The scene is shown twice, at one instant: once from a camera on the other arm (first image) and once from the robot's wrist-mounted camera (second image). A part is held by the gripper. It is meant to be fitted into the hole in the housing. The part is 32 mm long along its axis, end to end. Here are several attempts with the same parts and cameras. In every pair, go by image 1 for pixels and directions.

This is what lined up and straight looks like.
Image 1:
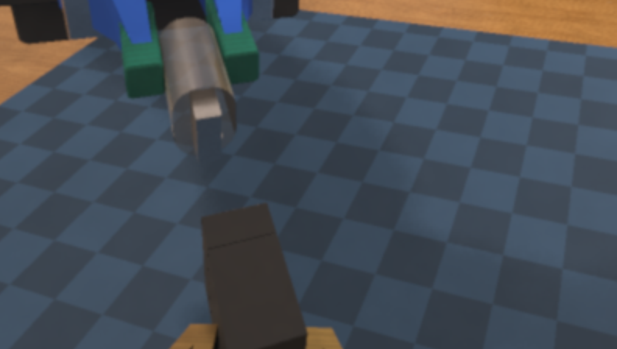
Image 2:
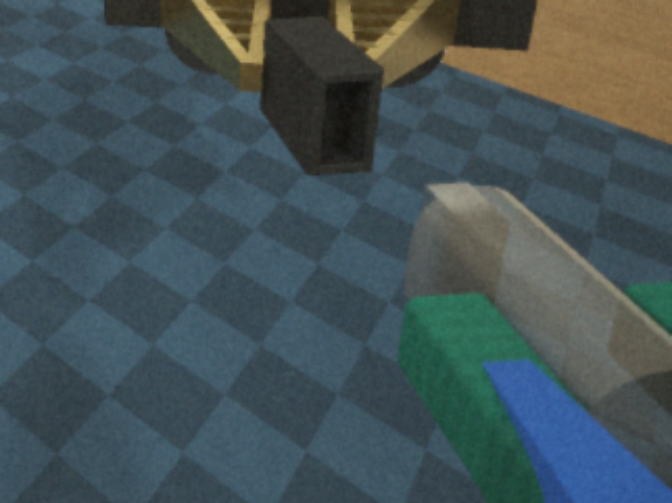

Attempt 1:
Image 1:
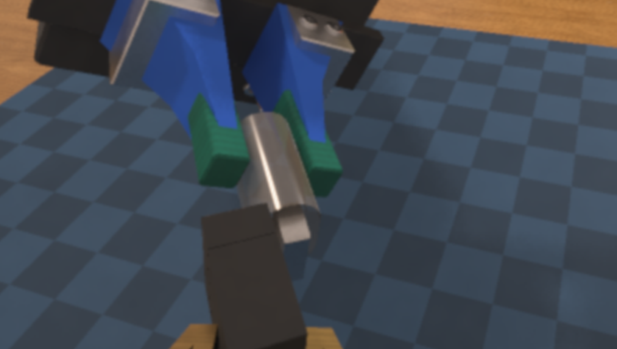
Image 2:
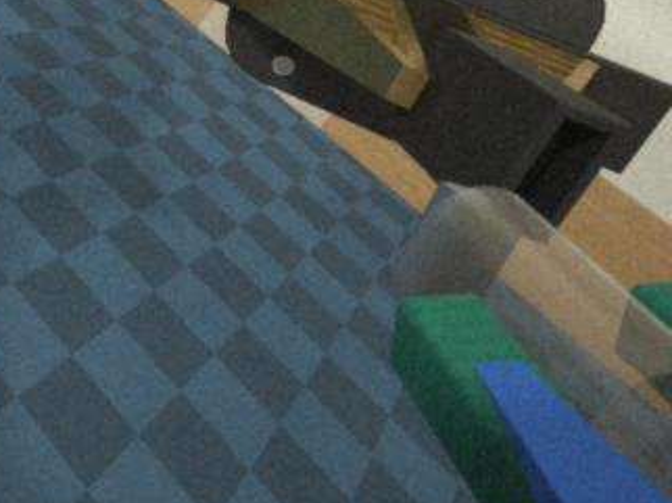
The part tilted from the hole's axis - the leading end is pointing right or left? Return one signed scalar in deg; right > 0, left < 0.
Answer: -1
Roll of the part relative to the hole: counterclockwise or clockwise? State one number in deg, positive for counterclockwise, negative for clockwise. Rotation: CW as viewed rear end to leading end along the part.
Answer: 3
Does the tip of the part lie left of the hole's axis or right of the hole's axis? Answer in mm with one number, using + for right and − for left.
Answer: 8.9
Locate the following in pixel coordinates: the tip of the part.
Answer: (294, 261)
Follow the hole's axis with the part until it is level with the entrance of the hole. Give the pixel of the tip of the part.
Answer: (295, 266)
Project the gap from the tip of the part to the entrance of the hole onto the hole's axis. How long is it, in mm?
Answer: 1.0 mm
